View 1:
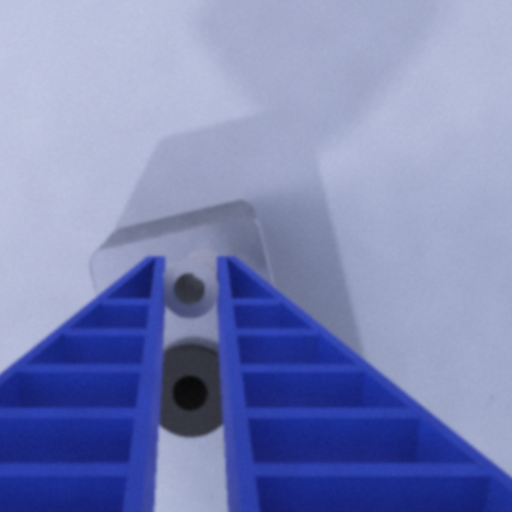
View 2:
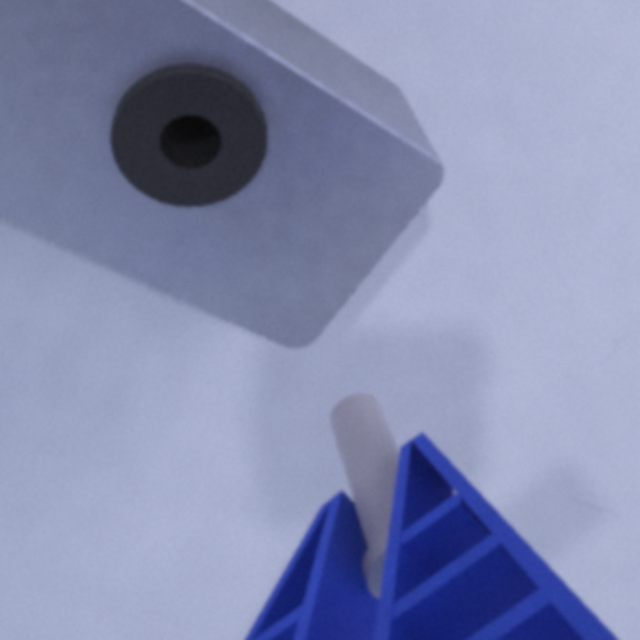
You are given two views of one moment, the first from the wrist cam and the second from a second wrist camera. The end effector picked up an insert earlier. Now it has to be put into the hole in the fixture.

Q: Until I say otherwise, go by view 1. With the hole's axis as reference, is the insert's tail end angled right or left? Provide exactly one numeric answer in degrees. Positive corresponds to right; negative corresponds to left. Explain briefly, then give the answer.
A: Tip at (204, 266)
20 mm back along its center line: (192, 283)
If it were straight, that would be at (201, 290)
The difference has a component of 9.8 px left
At about 5.86 px/mm, that's 9.8 / 5.86 = 1.7 mm
Its tail end leans asin(1.7 / 20) = 5° that way, so its tip points right
So: -5

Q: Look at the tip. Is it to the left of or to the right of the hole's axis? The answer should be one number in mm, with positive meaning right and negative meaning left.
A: 0.3

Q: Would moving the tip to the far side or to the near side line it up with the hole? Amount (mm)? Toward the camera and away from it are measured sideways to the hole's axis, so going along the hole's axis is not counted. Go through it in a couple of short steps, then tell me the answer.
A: View 1: tip at (204, 266), hole at (190, 393)
View 2: tip at (355, 414), hole at (190, 142)
Let g be the gap along the axis, d the offset away from view 1's camera, and s the offset to the right in view 1
s ≈ 0.3 mm
In view 1 it looks -23.8 mm out along the axis: 0.35 g + 0.94 d = -23.8
In view 2 it looks 35.6 mm out along the axis: 0.41 g - 0.68 d + 0.6 s = 35.6
Solving: g = 27.4 mm, d = -35.5 mm
So: 35.5 mm to the far side
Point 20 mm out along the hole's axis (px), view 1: (186, 428)
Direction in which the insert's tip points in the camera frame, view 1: [0.11, 0.02, 0.99]
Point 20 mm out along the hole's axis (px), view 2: (186, 209)
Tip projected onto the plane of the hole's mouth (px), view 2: (330, 299)
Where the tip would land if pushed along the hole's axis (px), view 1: (206, 244)

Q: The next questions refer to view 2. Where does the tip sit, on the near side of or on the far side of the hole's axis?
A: Far side
